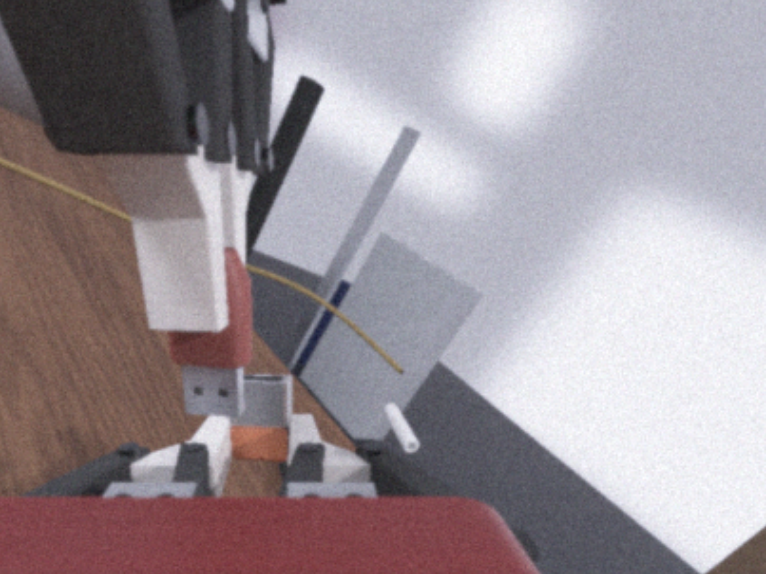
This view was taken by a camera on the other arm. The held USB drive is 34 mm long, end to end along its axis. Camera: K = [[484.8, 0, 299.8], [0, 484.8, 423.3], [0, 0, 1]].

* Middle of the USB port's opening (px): (260,378)
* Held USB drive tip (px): (215,411)
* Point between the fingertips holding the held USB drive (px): (202,317)
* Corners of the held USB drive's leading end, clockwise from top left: (191,404), (244,409), (239,418), (185,413)
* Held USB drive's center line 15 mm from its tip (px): (211,345)
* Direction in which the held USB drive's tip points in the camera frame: [-0.03, 0.88, 0.48]
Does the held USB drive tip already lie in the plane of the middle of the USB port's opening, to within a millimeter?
Yes
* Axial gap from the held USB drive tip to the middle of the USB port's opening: 1 mm
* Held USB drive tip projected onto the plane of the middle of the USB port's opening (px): (215,414)
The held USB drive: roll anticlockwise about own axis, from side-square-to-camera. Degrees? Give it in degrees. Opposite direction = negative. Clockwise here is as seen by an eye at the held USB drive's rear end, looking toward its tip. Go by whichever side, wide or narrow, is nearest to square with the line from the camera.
-17.0
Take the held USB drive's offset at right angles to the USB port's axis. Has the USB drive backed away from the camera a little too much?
No
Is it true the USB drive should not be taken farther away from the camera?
No
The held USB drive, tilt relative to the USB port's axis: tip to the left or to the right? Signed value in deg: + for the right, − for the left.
-0.2
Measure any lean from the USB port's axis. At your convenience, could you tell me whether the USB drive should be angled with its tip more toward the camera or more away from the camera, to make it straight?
Toward
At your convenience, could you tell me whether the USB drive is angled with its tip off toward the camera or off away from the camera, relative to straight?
Away
